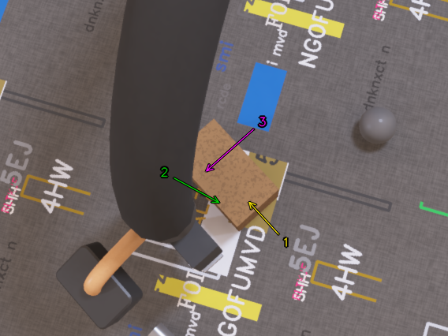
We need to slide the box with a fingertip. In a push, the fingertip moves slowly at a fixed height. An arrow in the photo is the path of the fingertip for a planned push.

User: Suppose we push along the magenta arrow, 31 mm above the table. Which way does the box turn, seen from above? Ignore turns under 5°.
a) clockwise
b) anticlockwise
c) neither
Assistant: b
